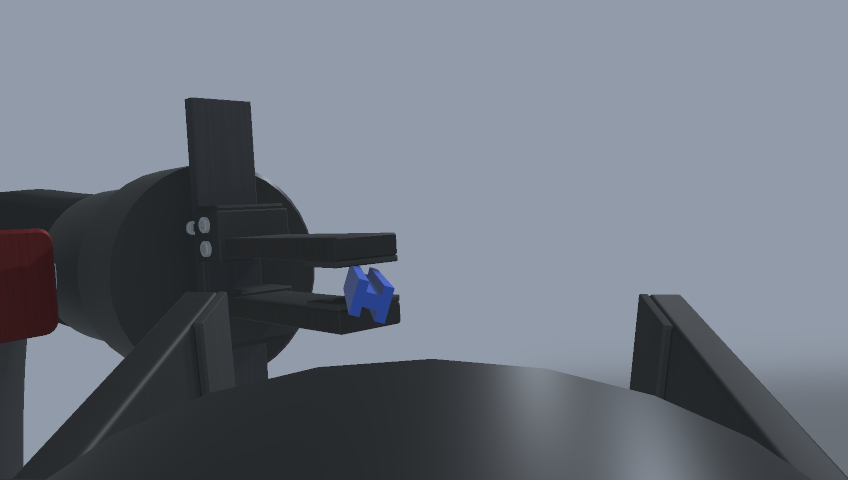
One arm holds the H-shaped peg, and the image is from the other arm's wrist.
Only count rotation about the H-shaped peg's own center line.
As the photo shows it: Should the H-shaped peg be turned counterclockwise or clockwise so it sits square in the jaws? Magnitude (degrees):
Counterclockwise, 19°
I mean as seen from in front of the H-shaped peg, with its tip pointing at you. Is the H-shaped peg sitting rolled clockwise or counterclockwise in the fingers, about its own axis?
Clockwise
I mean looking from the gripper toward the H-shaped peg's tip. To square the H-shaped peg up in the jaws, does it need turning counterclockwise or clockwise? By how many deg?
Clockwise, 19°
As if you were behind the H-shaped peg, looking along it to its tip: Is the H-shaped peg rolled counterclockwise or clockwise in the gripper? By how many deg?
Counterclockwise, 19°
